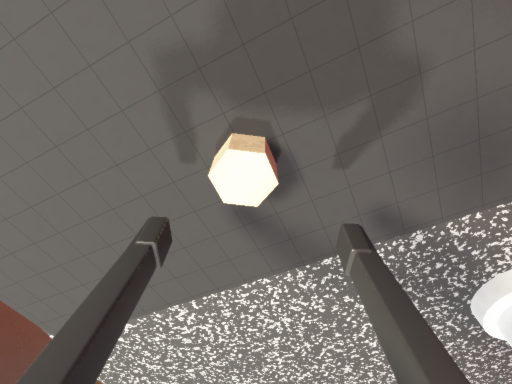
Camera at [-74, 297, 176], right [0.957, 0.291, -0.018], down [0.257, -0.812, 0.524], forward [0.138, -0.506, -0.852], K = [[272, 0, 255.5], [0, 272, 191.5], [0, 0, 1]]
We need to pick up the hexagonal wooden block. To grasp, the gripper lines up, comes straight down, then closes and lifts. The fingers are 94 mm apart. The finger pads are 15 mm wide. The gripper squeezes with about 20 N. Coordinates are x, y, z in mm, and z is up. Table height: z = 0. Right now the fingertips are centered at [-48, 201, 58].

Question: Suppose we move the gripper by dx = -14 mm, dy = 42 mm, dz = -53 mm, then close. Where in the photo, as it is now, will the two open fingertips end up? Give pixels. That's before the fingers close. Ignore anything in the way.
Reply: [181, 123] and [327, 129]

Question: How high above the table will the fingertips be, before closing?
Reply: 5 mm

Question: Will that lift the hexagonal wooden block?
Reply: No.
